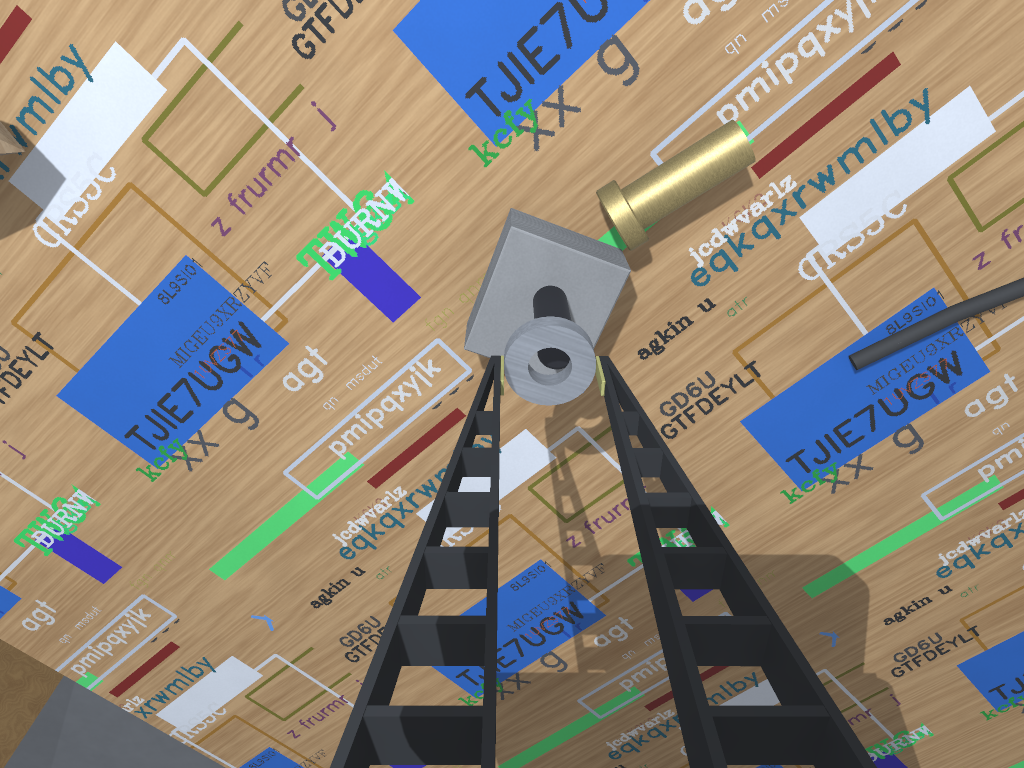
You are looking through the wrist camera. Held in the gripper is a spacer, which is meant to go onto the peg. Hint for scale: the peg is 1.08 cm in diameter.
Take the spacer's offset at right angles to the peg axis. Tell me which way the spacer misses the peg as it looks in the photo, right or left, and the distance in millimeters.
Left, 2 millimeters

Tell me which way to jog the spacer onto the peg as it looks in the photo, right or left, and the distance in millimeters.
Right, 2 millimeters

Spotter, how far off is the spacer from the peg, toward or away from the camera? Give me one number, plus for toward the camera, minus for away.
+2 mm

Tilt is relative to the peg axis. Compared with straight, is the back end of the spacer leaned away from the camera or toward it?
Away from the camera

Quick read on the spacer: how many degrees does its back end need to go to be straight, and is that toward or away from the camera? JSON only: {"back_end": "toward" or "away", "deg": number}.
{"back_end": "toward", "deg": 4}
